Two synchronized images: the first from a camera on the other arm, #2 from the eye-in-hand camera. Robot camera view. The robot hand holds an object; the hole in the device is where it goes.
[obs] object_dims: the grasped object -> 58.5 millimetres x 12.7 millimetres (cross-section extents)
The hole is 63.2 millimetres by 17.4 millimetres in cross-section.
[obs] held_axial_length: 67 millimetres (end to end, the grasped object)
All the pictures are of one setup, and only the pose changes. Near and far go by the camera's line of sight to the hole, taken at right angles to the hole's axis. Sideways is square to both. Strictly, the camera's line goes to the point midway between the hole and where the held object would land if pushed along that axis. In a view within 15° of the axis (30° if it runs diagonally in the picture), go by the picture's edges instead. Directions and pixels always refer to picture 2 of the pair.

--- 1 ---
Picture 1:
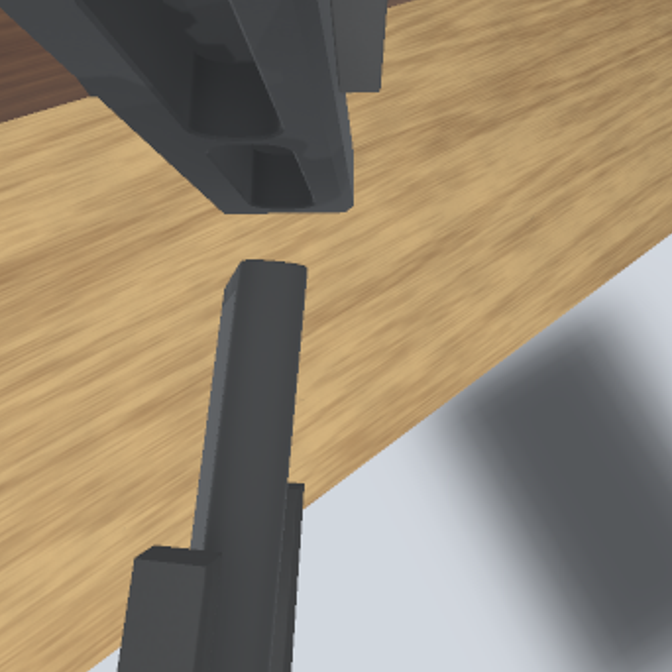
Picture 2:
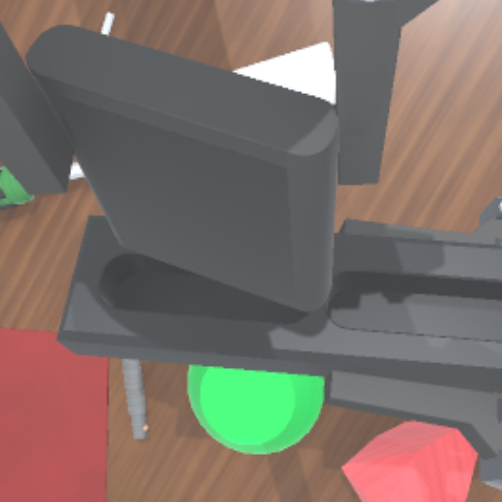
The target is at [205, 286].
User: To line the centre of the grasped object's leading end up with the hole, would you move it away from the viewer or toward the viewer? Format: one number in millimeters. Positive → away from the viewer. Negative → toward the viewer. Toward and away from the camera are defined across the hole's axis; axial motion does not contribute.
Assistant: 4.8

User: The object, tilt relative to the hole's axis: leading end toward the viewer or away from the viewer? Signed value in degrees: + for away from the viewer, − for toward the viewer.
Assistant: -2.9

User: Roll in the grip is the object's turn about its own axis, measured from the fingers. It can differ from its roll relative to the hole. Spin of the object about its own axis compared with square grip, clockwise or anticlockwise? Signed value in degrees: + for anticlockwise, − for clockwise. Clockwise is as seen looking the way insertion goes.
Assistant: -21.1

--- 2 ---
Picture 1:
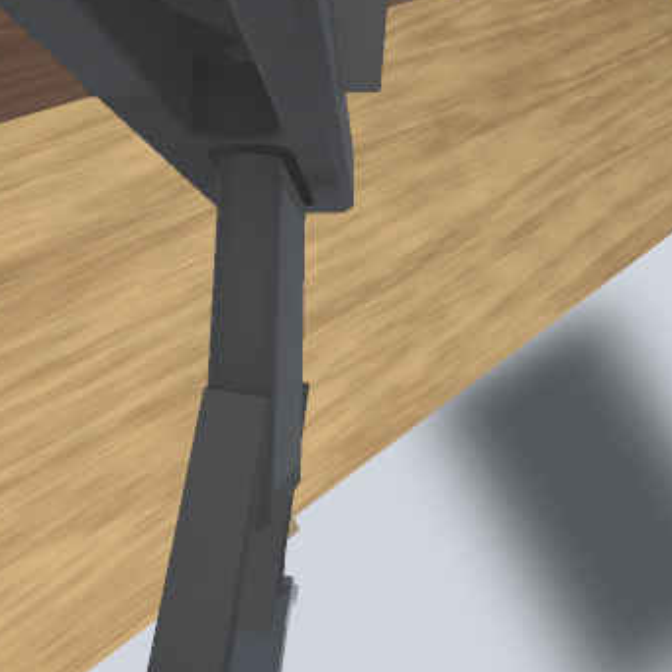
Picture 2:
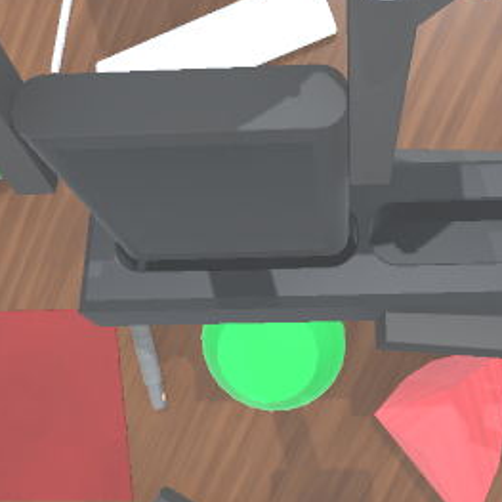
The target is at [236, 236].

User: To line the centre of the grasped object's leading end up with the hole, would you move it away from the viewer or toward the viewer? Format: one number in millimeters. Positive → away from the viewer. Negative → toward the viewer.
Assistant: 0.0

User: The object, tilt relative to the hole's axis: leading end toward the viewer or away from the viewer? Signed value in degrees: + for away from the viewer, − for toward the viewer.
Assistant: 0.0

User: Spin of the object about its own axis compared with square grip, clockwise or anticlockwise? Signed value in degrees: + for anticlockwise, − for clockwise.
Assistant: 0.0

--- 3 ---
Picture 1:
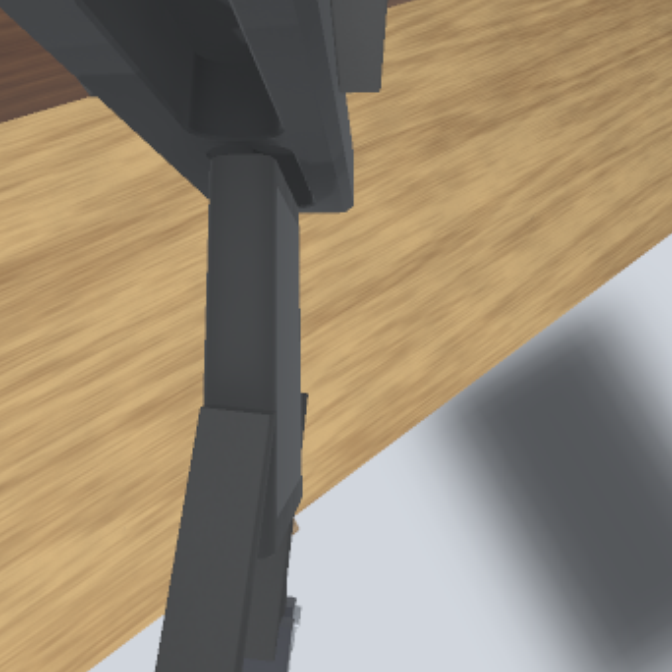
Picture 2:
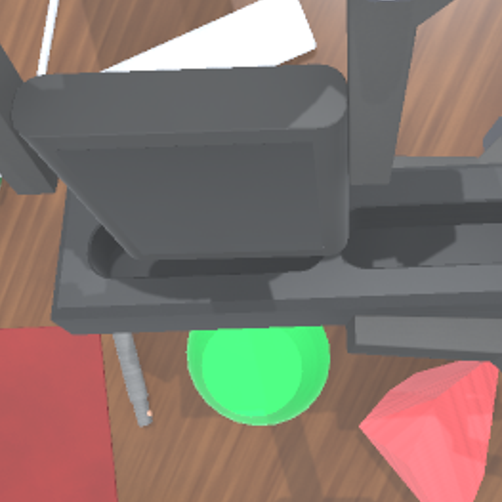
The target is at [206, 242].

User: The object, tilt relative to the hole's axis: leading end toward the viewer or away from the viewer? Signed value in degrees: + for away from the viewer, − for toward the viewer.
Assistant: 1.6

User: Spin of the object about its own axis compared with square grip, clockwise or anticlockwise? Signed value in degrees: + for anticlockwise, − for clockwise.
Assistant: 0.0

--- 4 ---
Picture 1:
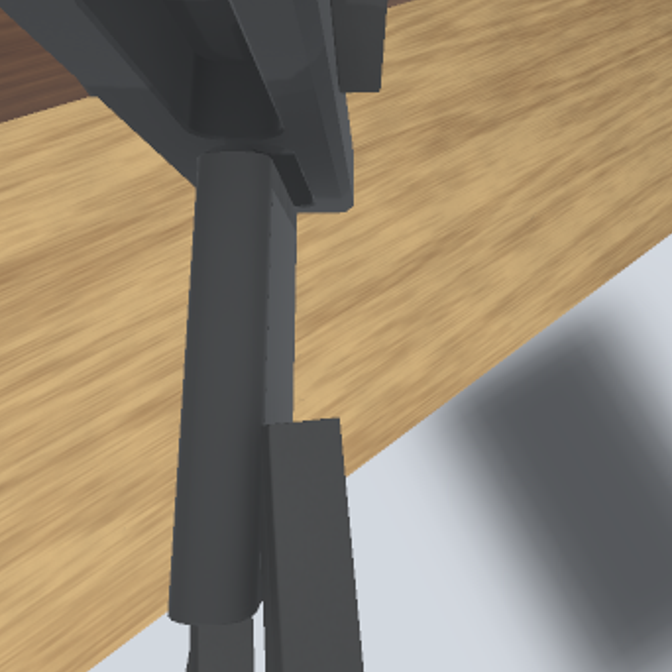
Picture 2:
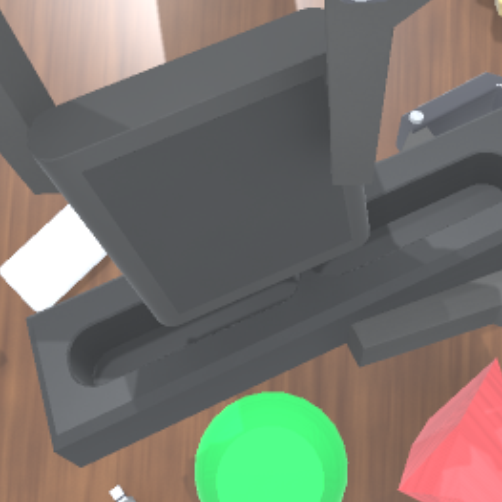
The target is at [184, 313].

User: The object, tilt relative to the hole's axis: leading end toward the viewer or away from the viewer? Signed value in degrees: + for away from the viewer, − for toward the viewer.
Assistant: 0.0

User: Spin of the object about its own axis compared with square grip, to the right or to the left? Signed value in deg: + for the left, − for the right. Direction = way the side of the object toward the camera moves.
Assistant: -22.4
